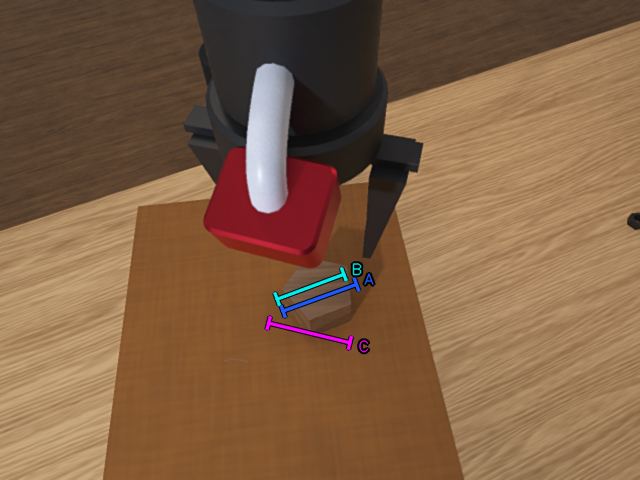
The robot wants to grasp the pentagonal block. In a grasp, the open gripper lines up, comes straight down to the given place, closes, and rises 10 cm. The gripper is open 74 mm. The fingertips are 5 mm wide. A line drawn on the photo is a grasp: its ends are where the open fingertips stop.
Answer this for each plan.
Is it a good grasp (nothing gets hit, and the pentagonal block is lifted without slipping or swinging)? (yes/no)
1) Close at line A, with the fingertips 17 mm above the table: yes
